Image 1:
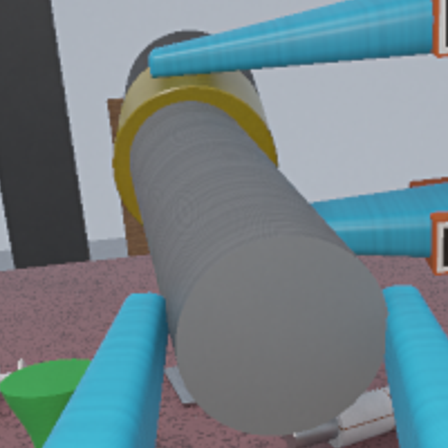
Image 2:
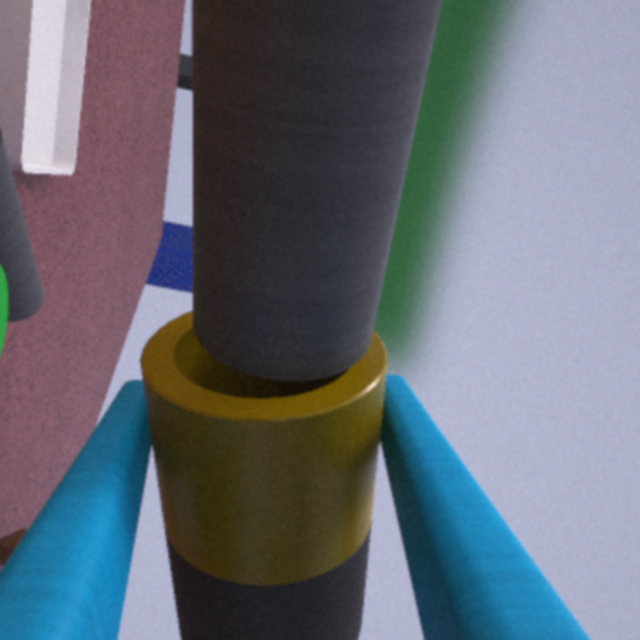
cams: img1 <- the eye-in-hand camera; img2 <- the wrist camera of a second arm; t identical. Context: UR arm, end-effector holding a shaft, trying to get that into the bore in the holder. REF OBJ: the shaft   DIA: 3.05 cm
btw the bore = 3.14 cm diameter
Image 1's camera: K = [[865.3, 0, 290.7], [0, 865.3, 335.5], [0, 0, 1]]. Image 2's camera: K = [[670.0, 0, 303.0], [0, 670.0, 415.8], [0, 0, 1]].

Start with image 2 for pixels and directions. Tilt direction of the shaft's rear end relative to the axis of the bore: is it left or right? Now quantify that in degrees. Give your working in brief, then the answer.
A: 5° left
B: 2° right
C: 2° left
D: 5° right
Tip at x=282, y=325
30 mm back along its center line: x=300, y=148
If it were straight, that would be at x=281, y=140
The difference has a component of 18.6 px right
At about 6.94 px/mm, that's 18.6 / 6.94 = 2.7 mm
Its rear end leans asin(2.7 / 30) = 5° that way, so its tip points left
Answer: D
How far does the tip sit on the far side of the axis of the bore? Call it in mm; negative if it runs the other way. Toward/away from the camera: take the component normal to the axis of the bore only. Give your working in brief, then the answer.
Image 2: tip at x=282, y=325, bore at x=264, y=349
Image 1: tip at x=191, y=163, bore at x=196, y=169
Let g be the gap along the axis, d the offset away from image 2's camera, and s the offset to the right in image 2
s ≈ 3.2 mm
In image 2 it looks 4.0 mm out along the axis: 0.87 g + 0.49 d - 0.01 s = 4.0
In image 1 it looks -1.2 mm across the axis (right is positive): -1.0 d - 0.06 s = -1.2
Solving: g = 4.1 mm, d = 1.0 mm
Answer: 1.0
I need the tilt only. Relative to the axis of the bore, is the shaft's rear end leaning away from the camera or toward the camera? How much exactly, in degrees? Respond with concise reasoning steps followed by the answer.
If it were straight, the shaft would be seen about 63° from end-on
It's seen about 57° from end-on
Its rear end leans 63 - 57 = 6° toward the camera, so its tip points away from the camera
Answer: toward, 6°
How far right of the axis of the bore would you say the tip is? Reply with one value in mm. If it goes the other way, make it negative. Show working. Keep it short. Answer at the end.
Tip at x=282, y=325, bore at x=264, y=349
Gap along the axis ≈ 4.0 mm
Pushed straight in, it lands at x=282, y=346
Its miss has a component of 18.2 px right
Scale that way ≈ 5.75 px/mm
Offset = 18.2 / 5.75 = 3.2 mm
Answer: 3.2
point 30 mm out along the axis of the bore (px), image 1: x=199, y=213
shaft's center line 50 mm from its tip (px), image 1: x=221, y=220
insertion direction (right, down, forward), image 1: [-0.12, -0.50, 0.86]
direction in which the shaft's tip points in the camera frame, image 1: [-0.22, -0.40, 0.89]
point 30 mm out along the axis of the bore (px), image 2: x=260, y=170
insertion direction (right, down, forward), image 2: [-0.01, 0.82, 0.57]
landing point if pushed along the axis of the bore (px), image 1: x=190, y=157
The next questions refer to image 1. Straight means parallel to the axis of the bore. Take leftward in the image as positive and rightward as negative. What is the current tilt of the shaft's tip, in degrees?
6°
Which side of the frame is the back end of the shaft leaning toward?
Right
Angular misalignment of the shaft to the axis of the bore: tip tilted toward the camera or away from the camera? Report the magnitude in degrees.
away, 6°
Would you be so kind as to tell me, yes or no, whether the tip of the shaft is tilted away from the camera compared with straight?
Yes
